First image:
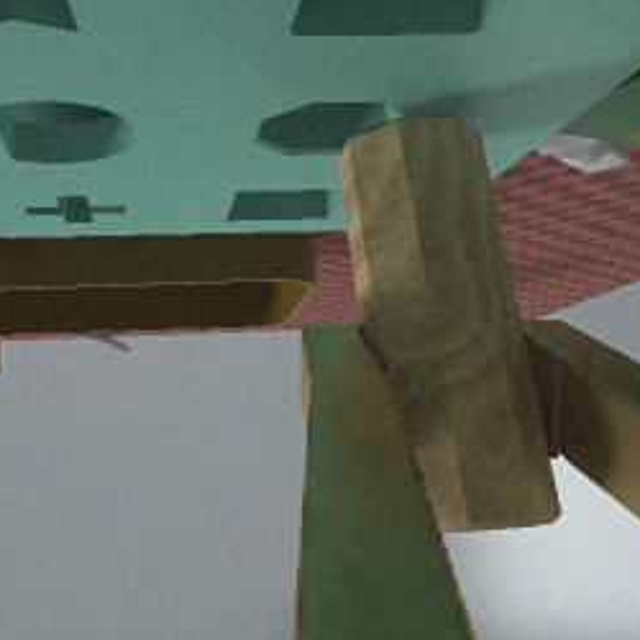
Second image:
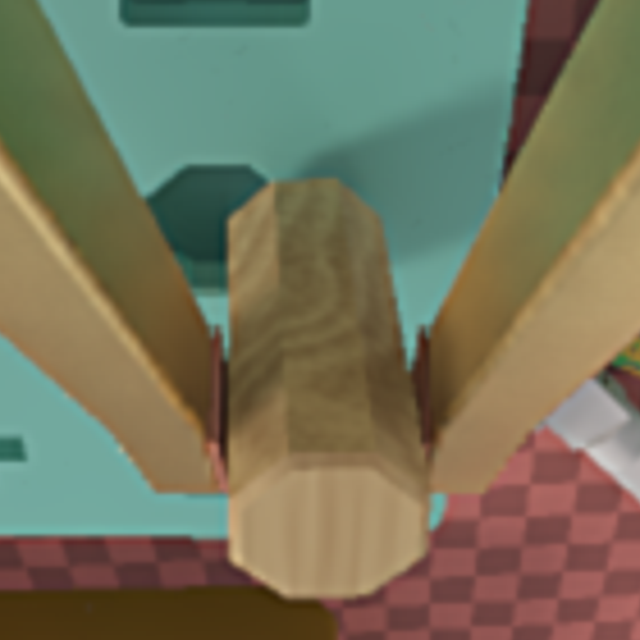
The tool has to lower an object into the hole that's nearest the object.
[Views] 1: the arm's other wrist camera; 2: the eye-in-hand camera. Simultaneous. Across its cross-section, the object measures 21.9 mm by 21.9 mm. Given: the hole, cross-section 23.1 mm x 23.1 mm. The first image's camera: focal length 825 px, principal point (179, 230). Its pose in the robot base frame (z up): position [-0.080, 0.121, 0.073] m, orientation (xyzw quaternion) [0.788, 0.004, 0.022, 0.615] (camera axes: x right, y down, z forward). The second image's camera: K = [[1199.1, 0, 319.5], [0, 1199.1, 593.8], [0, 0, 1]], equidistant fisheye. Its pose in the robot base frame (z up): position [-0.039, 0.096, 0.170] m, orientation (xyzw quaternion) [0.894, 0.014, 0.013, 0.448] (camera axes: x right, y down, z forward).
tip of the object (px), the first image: (405, 142)
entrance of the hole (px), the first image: (329, 131)
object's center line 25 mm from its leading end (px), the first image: (431, 284)
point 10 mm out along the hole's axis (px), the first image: (333, 187)
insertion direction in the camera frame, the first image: [-0.03, -0.97, 0.24]
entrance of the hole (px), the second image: (218, 232)
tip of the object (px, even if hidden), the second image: (304, 240)
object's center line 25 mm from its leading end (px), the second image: (313, 338)
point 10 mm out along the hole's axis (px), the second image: (215, 273)
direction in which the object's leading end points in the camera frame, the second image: [-0.05, -0.74, 0.67]
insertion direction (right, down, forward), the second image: [-0.01, -0.80, 0.60]
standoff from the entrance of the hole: 2.4 mm
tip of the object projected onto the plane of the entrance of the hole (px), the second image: (304, 230)
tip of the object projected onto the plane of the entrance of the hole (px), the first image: (404, 128)
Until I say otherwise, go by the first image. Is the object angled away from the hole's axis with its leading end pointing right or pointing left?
left
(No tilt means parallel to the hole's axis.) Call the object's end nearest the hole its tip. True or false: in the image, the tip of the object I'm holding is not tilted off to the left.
False
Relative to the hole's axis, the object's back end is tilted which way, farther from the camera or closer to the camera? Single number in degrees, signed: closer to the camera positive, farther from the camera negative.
4
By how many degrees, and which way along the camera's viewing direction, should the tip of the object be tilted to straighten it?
4° toward the camera
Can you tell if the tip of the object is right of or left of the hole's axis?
right
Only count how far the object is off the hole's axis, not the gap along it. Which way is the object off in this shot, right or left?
It's off to the right.
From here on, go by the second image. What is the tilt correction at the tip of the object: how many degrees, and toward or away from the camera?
5° toward the camera
